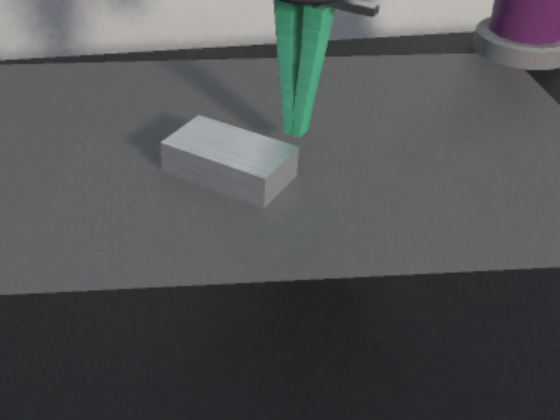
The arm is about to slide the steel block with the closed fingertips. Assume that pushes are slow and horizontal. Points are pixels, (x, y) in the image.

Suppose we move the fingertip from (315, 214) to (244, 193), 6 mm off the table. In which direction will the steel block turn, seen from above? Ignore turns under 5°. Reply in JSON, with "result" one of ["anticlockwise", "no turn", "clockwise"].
{"result": "clockwise"}
